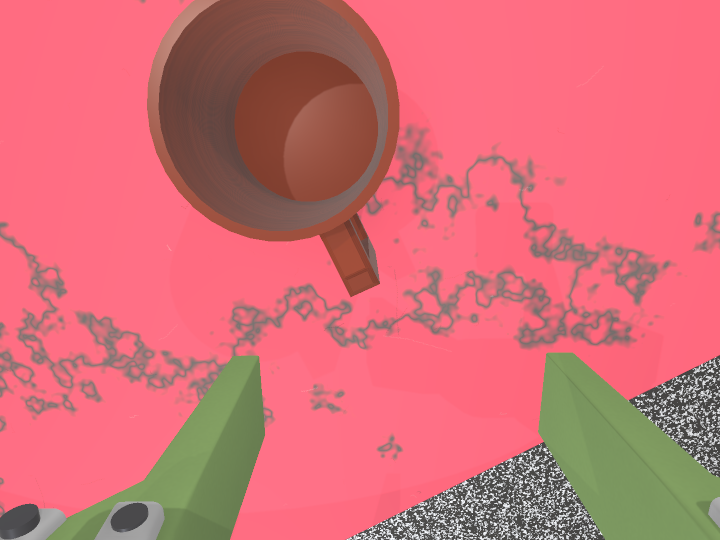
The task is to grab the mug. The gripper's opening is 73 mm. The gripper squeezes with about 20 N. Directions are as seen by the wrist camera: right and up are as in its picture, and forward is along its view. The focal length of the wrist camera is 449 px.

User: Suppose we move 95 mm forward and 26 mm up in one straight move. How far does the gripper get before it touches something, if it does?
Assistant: All the way
